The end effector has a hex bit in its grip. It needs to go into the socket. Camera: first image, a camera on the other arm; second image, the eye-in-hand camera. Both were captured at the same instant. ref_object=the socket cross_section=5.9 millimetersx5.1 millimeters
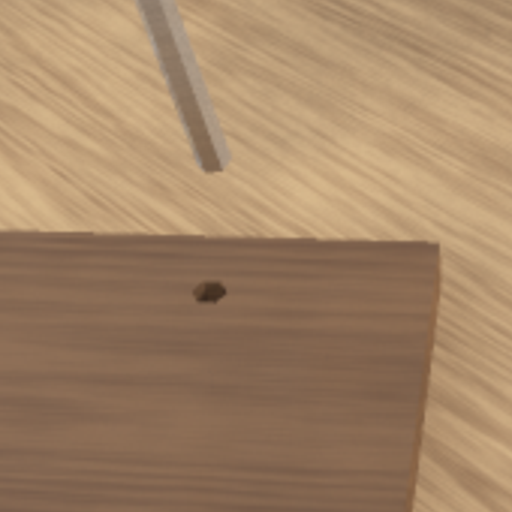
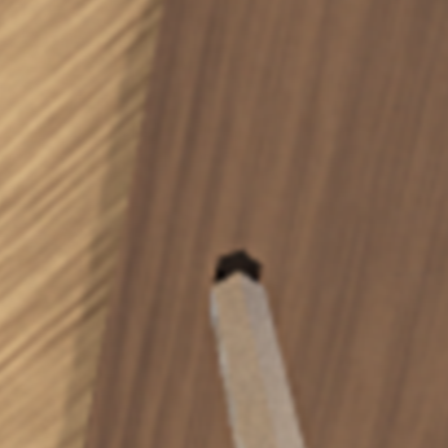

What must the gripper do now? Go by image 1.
Tilt the hex bit's back end 8.1° right and 6.0° away from the camera, pivoting on its leading end. Roll it 8.5° clockwise, as seen from its back end. Shift the hex bit 4.3 mm left and 1.4 mm away from the camera. Then guide it straight in.
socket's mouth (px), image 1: (209, 292)
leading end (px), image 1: (215, 162)
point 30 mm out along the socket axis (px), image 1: (184, 147)
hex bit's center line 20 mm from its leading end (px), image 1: (180, 69)
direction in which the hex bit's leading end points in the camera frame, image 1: [0.22, 0.73, 0.65]
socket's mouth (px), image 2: (237, 274)
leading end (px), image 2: (237, 298)
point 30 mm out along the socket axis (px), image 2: (226, 350)
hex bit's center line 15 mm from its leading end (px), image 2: (250, 362)
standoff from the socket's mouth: 27.3 mm
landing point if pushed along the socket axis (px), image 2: (246, 235)
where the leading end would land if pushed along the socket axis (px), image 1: (236, 293)
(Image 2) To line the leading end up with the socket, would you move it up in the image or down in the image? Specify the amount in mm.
4.4 mm down
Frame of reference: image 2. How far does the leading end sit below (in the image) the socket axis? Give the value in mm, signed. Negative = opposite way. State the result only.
-4.4
